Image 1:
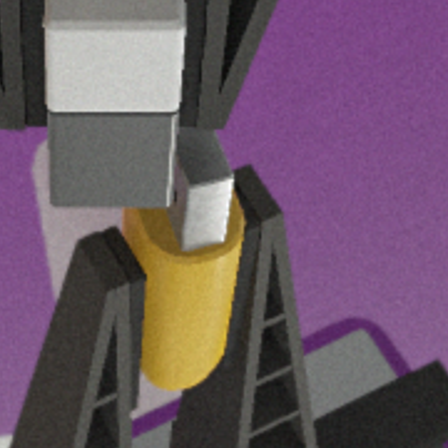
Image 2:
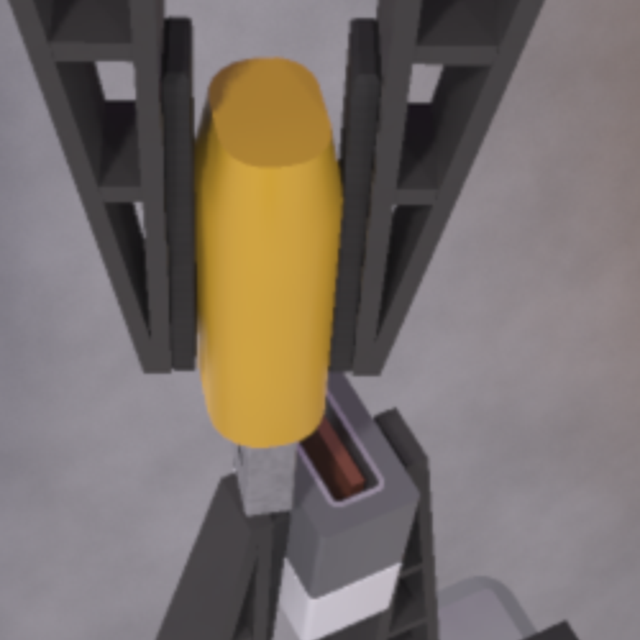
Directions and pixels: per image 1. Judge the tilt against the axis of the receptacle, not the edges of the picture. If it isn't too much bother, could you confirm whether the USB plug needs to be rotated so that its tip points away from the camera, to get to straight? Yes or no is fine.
Yes

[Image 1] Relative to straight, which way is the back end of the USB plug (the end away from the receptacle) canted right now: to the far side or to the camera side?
Far side

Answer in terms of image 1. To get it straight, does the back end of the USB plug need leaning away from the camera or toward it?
Toward the camera

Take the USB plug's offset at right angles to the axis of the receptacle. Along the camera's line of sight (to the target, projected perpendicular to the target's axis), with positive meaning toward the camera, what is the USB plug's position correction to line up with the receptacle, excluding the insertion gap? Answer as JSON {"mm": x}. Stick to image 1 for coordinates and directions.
{"mm": 1}

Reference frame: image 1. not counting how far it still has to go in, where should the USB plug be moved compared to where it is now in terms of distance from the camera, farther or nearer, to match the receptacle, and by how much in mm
nearer, 1 mm

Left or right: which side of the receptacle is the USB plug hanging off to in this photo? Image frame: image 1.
right

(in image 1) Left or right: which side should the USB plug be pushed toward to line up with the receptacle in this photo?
left

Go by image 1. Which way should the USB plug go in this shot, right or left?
It should go left.
